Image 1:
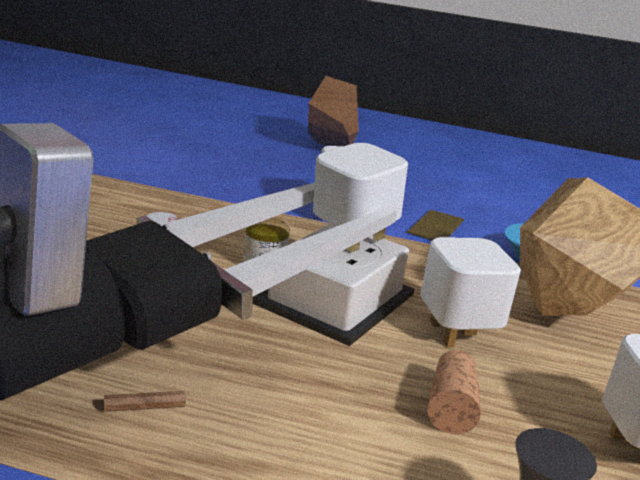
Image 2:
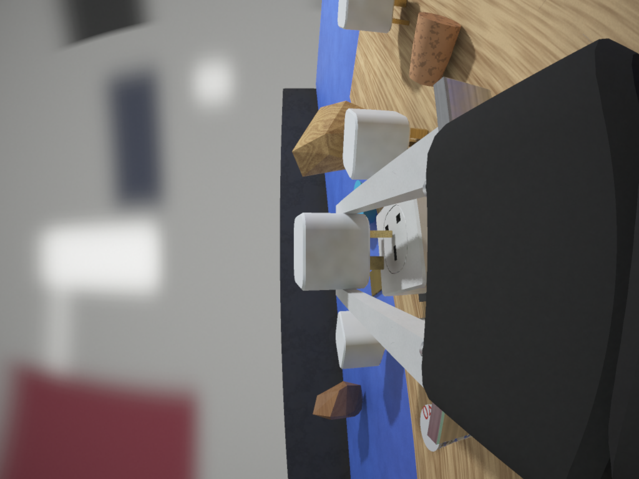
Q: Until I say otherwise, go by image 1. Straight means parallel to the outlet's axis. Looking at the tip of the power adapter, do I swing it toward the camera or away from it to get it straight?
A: Toward
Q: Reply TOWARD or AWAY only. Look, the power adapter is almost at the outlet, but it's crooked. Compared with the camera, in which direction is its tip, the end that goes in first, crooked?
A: AWAY
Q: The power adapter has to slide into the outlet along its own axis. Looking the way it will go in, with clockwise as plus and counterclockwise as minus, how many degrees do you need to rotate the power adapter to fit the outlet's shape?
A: -14°
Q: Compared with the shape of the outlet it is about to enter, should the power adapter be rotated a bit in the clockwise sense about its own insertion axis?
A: No
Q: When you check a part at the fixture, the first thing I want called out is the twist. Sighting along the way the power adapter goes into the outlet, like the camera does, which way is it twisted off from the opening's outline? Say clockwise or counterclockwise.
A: clockwise
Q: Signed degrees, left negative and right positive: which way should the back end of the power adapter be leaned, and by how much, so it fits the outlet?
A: +3°
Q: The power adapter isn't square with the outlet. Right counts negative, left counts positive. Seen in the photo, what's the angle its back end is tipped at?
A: 3°
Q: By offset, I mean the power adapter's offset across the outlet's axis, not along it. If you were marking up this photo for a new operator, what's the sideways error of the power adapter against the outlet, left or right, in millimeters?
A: Right, 3 mm
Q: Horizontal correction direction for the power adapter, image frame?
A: left
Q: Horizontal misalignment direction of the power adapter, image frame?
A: right
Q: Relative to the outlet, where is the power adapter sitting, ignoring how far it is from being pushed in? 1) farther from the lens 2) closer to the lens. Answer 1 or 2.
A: 1
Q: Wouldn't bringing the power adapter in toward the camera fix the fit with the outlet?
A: Yes
